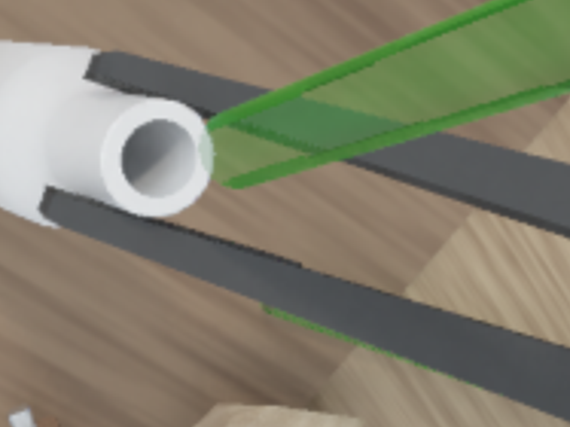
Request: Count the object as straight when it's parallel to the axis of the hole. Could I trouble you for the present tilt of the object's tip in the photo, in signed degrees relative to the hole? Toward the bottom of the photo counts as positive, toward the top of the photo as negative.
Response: +11°

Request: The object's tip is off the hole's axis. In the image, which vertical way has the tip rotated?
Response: Down

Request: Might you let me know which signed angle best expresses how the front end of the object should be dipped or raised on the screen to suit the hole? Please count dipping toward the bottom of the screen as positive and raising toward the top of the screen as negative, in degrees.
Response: -11°

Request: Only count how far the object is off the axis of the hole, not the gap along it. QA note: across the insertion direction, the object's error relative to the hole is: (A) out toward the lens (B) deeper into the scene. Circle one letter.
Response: B

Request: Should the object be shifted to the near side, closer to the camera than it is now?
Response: Yes

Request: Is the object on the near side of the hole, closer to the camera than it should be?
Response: No

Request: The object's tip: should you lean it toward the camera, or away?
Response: toward

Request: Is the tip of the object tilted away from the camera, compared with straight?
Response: Yes

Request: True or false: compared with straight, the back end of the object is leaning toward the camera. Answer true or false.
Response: true

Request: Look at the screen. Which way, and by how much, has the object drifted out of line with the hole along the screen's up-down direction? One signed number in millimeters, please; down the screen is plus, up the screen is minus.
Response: -3.6 mm
